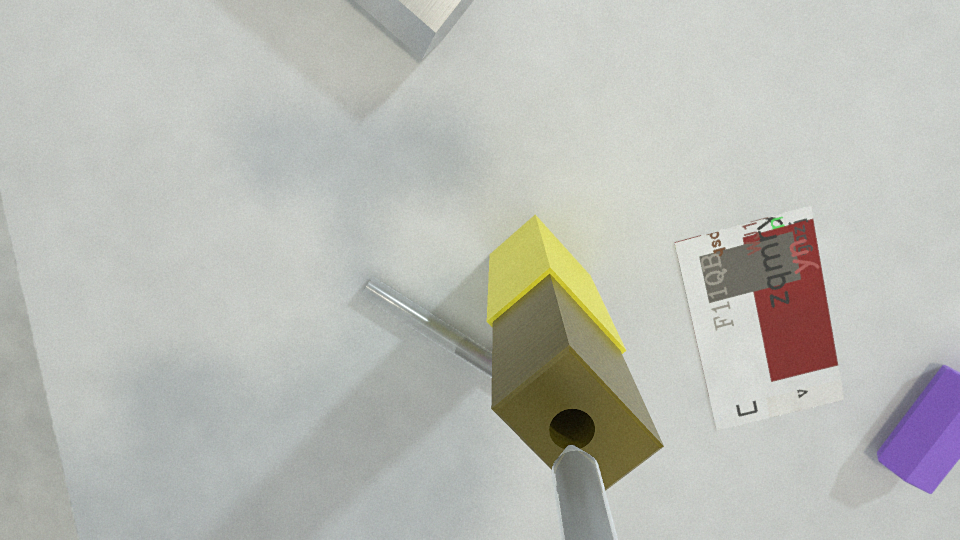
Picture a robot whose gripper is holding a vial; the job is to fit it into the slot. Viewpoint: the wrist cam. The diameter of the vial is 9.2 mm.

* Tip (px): x=571, y=450
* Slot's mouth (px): x=572, y=429
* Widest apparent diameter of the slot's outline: 46 px
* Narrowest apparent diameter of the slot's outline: 41 px
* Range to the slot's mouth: 15.4 cm
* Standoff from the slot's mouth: 8 mm
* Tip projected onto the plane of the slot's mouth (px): x=567, y=431
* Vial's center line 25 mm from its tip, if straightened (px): x=586, y=525
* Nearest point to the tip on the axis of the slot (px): x=576, y=448
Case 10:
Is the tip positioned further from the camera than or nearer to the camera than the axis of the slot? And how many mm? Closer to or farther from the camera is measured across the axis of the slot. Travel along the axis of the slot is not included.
0 mm
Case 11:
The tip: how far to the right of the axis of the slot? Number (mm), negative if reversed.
-1
